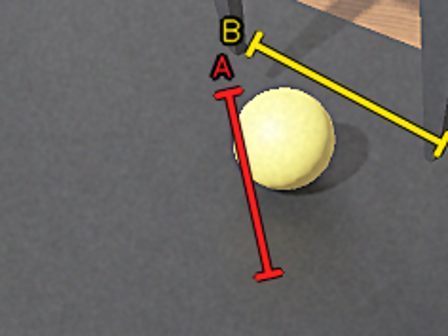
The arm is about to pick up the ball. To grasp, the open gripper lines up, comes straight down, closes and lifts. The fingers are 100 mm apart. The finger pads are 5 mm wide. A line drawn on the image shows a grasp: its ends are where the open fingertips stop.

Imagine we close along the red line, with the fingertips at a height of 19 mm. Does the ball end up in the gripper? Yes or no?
No
